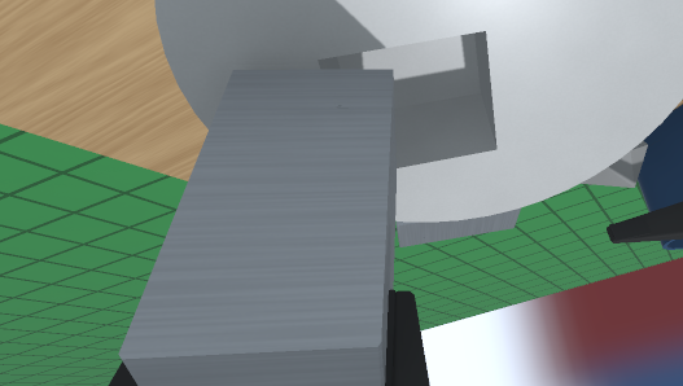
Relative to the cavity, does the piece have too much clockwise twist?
Yes.
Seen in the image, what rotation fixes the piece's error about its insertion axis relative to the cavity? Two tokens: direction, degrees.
anticlockwise 8.5
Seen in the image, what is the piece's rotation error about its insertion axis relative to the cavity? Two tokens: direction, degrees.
clockwise 8.5
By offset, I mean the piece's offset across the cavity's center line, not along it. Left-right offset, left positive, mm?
25.4 mm
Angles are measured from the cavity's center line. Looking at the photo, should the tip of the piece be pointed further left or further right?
It should be pointed further left.
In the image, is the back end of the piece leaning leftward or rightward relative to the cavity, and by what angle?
Leftward, 4.9°
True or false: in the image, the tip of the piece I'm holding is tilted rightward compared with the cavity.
True
